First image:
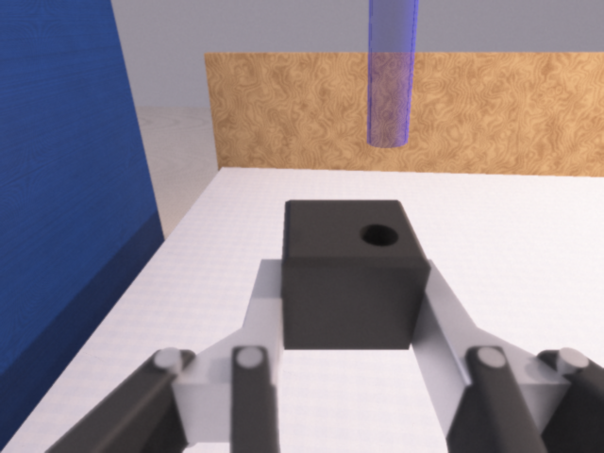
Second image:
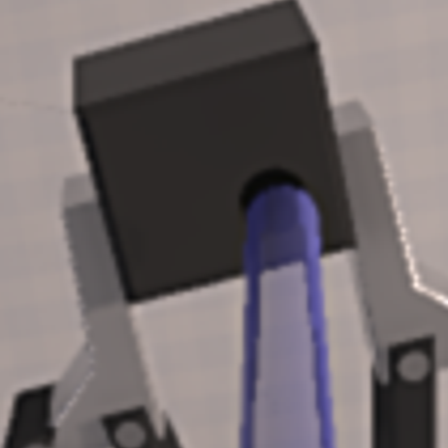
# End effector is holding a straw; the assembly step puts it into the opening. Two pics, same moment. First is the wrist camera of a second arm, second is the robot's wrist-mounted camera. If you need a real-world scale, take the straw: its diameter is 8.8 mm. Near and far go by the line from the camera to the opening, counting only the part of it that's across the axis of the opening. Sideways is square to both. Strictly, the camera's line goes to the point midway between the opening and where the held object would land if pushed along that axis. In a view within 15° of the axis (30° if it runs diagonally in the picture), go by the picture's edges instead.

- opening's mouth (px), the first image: (378, 234)
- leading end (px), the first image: (387, 141)
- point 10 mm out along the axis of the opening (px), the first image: (384, 199)
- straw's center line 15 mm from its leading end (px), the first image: (390, 68)
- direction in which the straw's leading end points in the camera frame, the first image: [0.09, 0.83, 0.55]
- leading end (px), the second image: (282, 220)
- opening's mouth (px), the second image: (273, 201)
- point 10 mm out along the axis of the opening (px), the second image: (280, 224)
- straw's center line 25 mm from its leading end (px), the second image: (283, 289)
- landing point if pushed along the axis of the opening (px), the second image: (265, 169)
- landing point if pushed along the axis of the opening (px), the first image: (374, 224)
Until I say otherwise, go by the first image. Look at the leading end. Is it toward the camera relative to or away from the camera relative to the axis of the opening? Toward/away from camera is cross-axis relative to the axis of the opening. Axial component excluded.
away
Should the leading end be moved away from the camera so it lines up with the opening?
no
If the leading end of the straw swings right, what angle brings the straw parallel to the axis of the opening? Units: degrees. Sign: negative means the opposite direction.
-5
